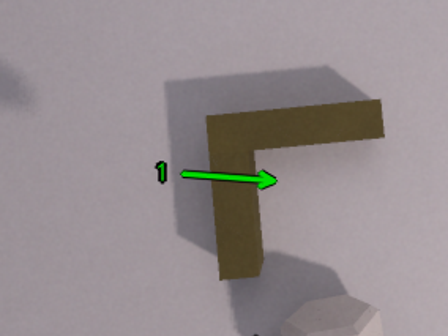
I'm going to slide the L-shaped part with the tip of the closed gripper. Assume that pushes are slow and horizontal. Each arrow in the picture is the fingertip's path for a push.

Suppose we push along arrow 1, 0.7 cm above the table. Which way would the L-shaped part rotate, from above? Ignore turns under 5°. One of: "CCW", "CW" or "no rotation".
CCW
